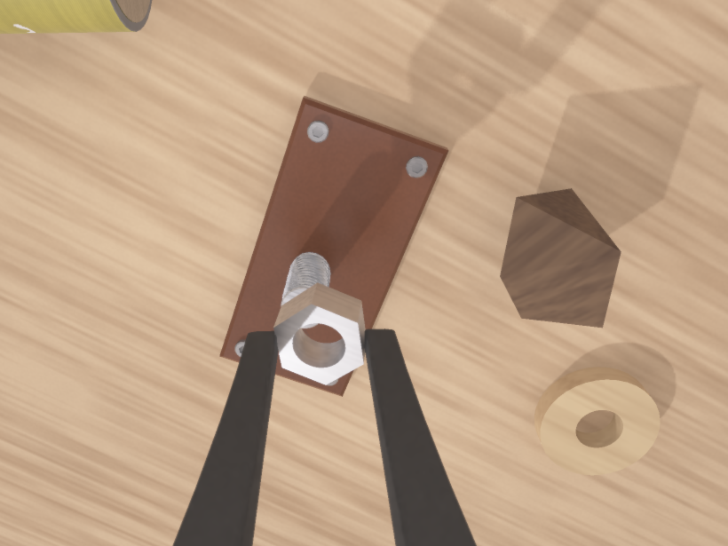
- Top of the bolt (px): (303, 308)
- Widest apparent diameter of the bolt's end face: 45 px
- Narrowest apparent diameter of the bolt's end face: 41 px
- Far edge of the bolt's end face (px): (300, 328)
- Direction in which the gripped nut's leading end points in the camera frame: [0.15, -0.50, 0.86]
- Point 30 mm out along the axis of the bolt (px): (288, 384)
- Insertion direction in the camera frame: [0.07, -0.41, 0.91]
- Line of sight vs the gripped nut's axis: 33.2 degrees
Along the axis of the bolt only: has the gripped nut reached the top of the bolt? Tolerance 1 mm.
No
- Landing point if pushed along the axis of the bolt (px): (326, 307)
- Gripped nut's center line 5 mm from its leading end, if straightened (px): (323, 333)
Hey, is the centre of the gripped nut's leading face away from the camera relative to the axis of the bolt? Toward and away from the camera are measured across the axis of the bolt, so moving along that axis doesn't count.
No
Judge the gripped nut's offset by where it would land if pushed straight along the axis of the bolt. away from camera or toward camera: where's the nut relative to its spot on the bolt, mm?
toward camera, 1.2 mm
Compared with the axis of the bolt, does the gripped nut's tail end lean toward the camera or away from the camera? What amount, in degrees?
Away, 6.5 degrees
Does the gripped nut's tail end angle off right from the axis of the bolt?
No
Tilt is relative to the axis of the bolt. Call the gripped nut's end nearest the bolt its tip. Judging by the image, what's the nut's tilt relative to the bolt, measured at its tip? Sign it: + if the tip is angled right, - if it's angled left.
3.7°
